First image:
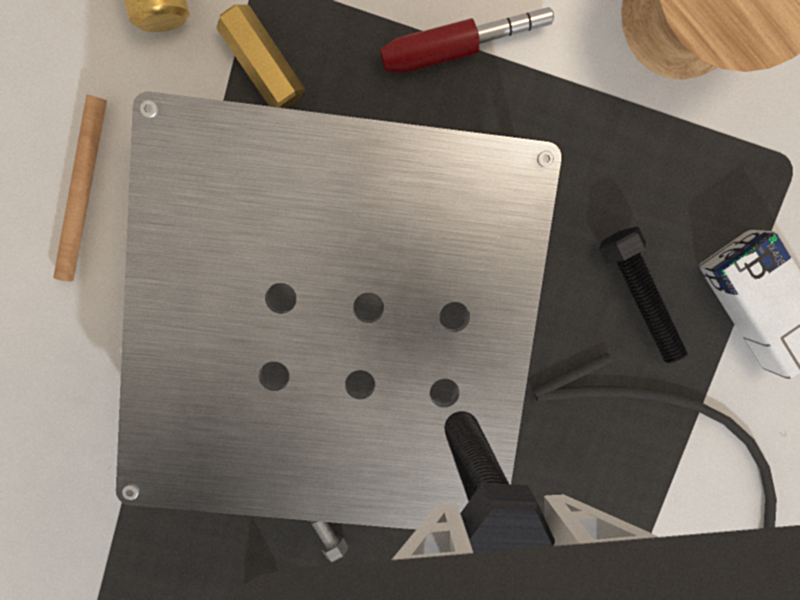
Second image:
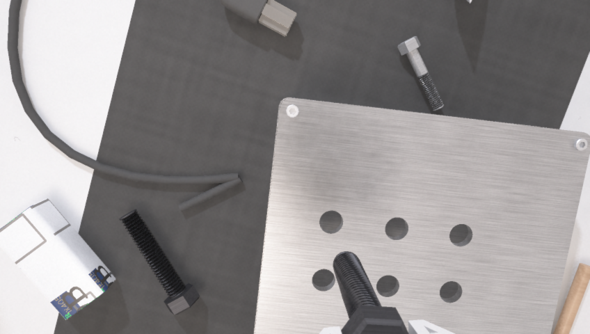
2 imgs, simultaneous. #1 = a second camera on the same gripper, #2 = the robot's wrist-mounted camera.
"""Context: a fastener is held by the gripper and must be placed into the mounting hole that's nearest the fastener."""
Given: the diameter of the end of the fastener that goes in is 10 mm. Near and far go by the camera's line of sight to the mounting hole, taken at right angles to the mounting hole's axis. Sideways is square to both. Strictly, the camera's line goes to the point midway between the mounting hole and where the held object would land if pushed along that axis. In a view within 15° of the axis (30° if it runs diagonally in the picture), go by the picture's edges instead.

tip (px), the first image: (460, 426)
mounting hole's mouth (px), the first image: (444, 393)
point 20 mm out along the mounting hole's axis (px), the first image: (452, 413)
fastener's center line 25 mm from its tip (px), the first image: (477, 466)
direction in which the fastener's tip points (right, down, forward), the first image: [-0.06, -0.16, 0.99]
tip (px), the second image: (346, 263)
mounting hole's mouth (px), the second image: (331, 222)
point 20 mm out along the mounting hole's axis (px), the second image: (337, 235)
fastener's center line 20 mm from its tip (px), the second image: (355, 286)
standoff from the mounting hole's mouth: 41.0 mm
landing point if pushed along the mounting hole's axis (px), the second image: (331, 230)
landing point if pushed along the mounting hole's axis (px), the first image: (443, 383)
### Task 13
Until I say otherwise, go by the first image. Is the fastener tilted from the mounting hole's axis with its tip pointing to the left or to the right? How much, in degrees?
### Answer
1° left
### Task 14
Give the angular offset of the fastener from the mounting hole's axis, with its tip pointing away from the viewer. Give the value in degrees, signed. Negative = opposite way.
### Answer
0
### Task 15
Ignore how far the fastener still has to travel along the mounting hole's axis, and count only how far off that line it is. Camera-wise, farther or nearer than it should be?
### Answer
Nearer
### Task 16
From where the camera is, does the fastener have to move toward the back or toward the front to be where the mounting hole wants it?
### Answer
back
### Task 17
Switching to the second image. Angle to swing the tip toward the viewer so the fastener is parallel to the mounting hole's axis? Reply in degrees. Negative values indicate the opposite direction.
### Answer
0
